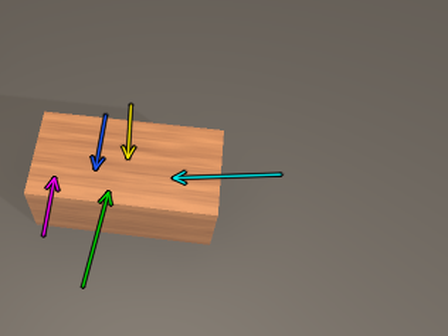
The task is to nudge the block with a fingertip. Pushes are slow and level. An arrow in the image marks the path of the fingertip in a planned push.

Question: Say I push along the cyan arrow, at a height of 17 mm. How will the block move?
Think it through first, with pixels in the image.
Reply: The push goes from (280, 174) to (173, 178).
In the image, it goes mostly left.
The center of mass is at (127, 178).
The push's line passes through the center of mass.
Pushing left, through the center of mass, slides it with almost no turn.
Answer: It slides along with almost no turn.
